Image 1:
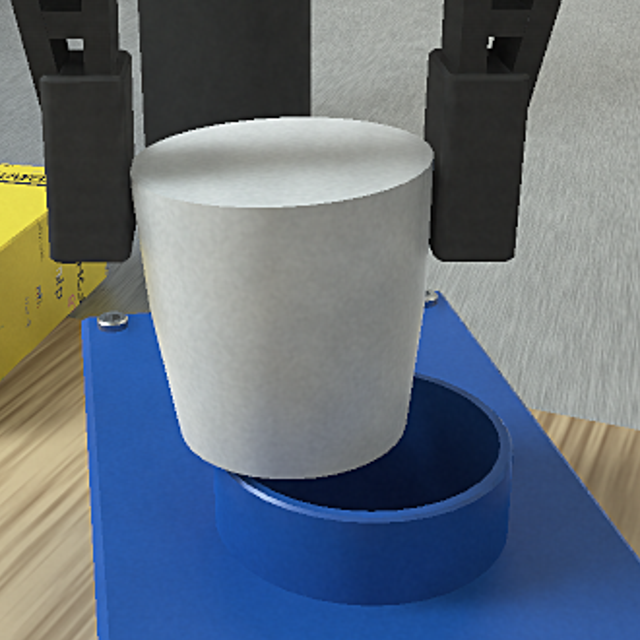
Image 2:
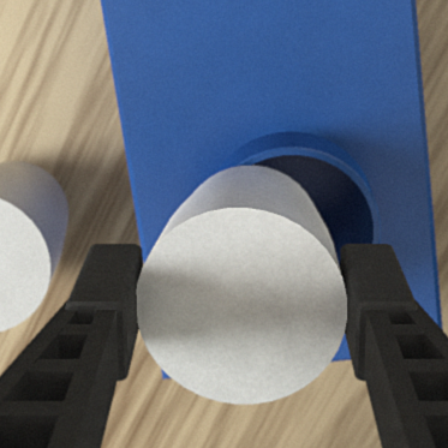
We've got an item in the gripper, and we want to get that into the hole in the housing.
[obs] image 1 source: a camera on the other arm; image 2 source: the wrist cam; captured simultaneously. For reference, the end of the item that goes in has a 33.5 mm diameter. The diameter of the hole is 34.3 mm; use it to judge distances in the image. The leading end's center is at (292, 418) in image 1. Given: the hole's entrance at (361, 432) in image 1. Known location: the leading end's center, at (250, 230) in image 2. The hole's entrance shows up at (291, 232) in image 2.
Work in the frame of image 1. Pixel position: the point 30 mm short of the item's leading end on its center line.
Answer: (281, 194)

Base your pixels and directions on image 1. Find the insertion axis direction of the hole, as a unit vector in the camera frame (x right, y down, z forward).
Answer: [0.03, 0.94, 0.35]

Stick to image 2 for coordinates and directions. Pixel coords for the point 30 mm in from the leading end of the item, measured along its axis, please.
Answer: (242, 296)

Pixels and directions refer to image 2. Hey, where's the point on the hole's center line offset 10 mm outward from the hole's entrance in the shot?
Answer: (293, 252)

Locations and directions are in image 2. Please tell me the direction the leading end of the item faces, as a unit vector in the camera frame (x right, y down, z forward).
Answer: [0.06, -0.21, 0.98]

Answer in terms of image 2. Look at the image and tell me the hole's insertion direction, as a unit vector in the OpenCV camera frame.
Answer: [0.02, -0.22, 0.97]

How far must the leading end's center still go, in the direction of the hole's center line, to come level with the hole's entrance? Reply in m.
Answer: 0.002 m

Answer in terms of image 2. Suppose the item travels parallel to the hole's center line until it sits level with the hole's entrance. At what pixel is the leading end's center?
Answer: (250, 227)

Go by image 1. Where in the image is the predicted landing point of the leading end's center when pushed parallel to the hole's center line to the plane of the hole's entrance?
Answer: (292, 430)

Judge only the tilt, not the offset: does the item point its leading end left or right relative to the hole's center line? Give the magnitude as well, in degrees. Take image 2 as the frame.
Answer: right, 2°

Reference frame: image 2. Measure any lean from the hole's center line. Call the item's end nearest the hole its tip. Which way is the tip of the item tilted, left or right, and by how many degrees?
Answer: Right, 2 degrees

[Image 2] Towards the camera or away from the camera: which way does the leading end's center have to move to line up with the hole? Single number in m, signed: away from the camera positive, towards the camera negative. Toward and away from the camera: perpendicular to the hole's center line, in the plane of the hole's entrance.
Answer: 0.001

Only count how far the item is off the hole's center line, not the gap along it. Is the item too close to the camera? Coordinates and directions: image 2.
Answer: Yes.
